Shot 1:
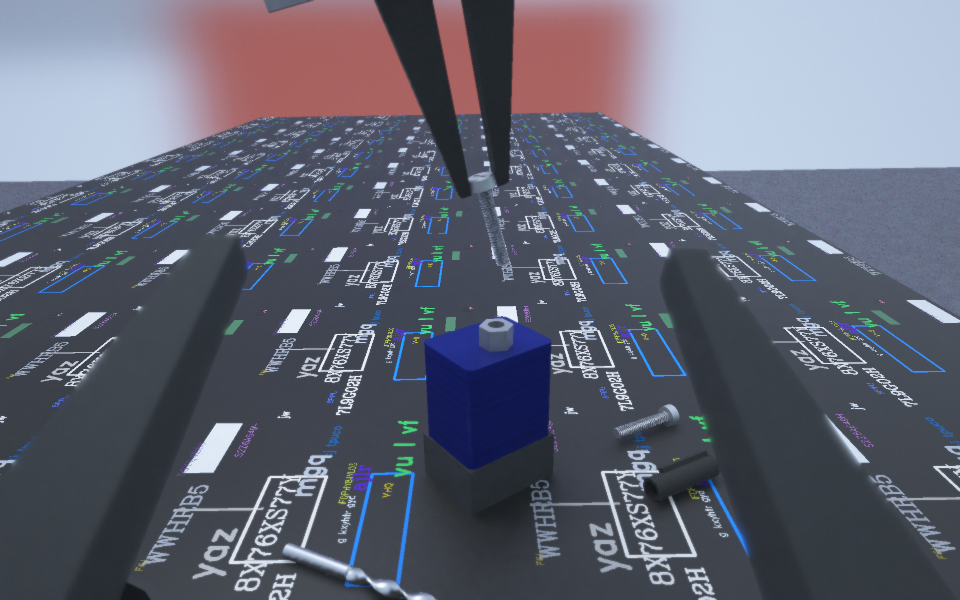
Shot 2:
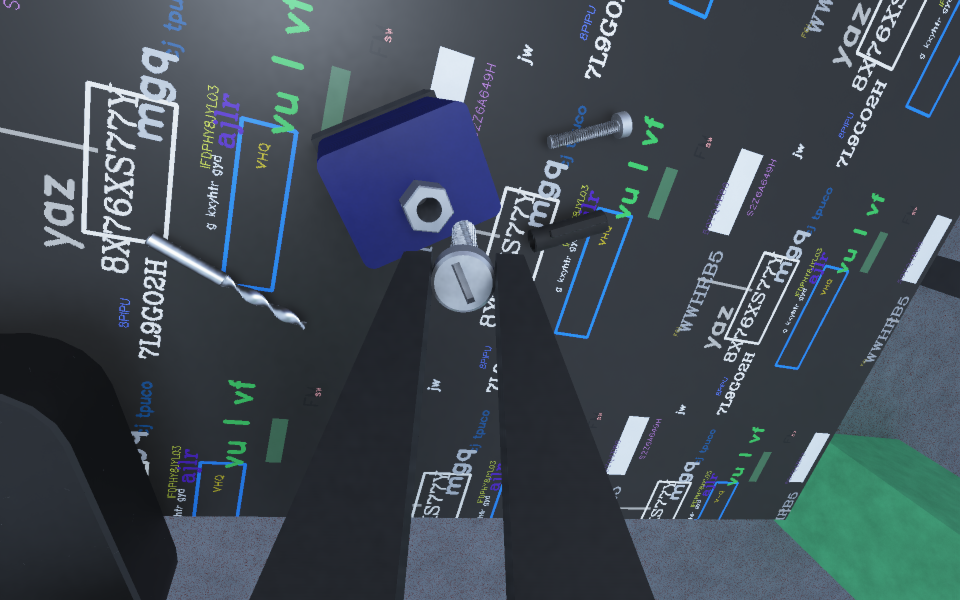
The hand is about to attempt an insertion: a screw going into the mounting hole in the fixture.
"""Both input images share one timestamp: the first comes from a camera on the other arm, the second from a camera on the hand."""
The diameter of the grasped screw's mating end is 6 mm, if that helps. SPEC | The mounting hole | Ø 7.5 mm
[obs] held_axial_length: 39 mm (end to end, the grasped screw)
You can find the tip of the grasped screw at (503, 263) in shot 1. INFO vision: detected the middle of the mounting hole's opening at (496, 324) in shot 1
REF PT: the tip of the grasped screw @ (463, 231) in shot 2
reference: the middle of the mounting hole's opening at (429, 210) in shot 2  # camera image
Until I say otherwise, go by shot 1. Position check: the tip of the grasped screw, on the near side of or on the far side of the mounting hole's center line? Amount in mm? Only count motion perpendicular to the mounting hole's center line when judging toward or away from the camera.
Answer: 2 mm to the far side

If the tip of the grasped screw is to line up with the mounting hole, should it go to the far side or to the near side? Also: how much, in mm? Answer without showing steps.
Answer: 2 mm to the near side

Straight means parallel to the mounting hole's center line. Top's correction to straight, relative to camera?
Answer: 2° away from the camera.

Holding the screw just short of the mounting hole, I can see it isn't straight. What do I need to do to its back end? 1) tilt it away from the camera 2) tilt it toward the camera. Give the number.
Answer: 1
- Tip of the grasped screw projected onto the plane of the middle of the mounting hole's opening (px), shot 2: (440, 207)
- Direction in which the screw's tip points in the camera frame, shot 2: [-0.03, -0.36, 0.93]
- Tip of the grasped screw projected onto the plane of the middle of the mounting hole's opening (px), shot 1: (503, 322)
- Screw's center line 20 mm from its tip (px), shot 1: (491, 219)

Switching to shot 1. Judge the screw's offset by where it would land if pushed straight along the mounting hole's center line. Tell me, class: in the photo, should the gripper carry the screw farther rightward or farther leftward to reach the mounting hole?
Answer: It should carry it farther leftward.

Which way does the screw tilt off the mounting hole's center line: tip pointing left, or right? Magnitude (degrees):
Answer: 14 deg right
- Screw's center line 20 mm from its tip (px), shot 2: (463, 254)
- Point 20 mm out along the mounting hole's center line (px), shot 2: (443, 227)
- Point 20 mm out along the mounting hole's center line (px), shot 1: (496, 281)
